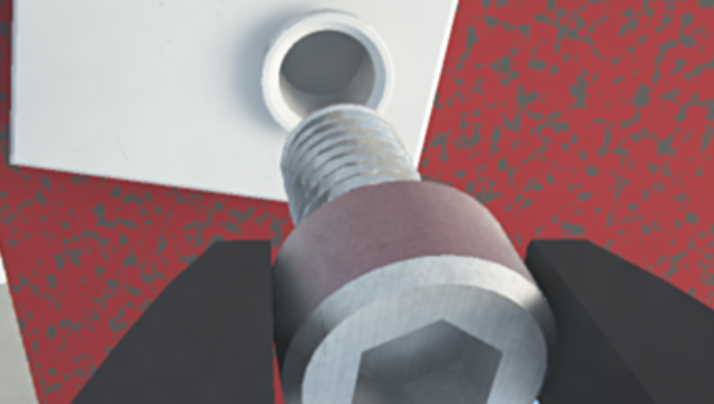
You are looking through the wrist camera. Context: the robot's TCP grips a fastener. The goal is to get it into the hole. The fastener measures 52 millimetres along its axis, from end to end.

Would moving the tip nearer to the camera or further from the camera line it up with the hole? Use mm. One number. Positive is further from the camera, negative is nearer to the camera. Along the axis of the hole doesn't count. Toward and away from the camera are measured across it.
-0.6

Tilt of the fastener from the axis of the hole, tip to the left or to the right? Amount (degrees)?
Left, 3.5°

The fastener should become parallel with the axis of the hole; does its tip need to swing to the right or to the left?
Right

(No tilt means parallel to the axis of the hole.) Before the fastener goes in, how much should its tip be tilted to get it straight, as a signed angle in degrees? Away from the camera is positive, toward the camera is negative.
+8.7°

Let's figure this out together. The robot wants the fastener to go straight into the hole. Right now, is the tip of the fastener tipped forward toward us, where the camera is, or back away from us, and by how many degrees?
Forward toward us, 8.7 degrees.

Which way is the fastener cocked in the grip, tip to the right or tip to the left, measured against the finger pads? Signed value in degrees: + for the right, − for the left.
-5.6

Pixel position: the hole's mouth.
(327, 81)

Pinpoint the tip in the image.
(340, 156)

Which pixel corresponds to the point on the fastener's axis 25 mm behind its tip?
(372, 243)

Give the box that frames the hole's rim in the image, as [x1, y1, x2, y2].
[278, 31, 376, 128]

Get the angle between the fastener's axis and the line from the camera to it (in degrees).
30.0°

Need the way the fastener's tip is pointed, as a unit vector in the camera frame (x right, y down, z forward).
[-0.11, -0.54, 0.83]

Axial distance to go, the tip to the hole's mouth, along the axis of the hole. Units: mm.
41.9 mm

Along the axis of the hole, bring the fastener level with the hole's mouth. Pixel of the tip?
(323, 85)

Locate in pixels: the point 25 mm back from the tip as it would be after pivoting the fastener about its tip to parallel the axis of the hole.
(355, 222)
